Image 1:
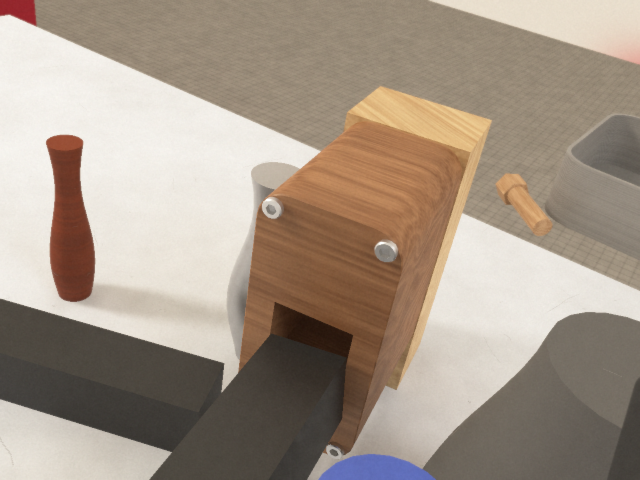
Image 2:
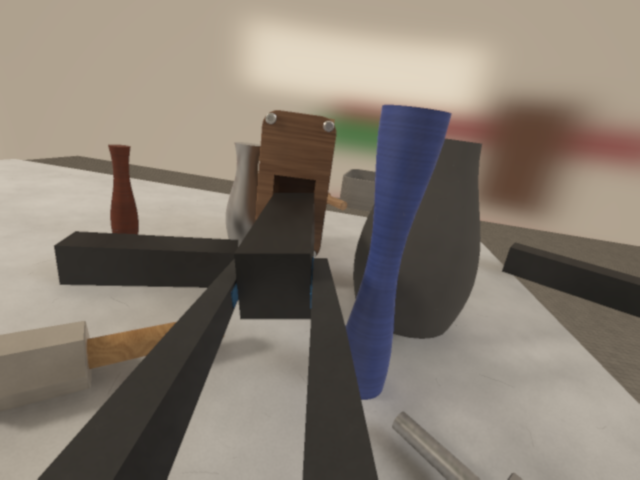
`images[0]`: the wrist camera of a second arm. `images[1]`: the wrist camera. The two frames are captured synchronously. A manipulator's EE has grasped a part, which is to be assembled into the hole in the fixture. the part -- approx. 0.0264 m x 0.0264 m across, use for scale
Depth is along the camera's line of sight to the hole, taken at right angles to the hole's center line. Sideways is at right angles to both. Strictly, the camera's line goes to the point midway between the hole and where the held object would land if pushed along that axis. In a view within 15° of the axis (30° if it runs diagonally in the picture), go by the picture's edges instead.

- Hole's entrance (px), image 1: [307, 350]
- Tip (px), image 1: [307, 376]
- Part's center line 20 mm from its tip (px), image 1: [278, 417]
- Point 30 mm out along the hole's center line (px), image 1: [262, 411]
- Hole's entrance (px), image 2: [293, 197]
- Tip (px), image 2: [294, 212]
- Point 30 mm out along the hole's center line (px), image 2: [289, 209]
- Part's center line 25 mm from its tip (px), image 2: [291, 223]
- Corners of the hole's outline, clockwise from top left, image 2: [274, 174], [316, 180], [311, 220], [270, 215]
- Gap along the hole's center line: 2 mm
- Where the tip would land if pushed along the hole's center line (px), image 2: [294, 211]
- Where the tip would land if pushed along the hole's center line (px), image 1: [309, 373]
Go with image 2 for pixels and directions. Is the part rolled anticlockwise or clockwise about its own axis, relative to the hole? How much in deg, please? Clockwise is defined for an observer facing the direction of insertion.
7° anticlockwise
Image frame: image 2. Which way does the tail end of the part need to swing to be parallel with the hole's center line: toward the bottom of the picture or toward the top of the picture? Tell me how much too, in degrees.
0°
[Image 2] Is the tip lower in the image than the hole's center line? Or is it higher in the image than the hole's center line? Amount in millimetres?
9 mm lower
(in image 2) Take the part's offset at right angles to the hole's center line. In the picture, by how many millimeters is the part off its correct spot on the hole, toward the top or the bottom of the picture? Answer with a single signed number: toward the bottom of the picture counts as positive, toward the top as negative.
+9 mm
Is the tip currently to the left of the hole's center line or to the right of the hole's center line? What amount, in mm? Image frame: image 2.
1 mm right
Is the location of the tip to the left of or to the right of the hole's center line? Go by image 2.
Right
